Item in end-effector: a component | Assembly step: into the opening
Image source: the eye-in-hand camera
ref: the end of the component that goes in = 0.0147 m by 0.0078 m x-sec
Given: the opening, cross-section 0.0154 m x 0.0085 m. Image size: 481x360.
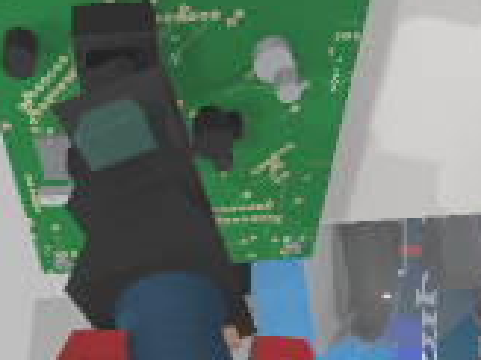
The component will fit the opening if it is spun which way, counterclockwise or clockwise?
clockwise

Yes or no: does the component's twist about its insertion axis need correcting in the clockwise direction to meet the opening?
Yes

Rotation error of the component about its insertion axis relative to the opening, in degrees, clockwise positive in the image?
-15

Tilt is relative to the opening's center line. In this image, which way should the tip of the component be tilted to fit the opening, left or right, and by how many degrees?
Right, 8 degrees

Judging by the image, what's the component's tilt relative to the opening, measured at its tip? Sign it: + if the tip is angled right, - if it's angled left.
-8°

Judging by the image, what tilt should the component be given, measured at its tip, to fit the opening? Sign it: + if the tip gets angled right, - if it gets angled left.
8°
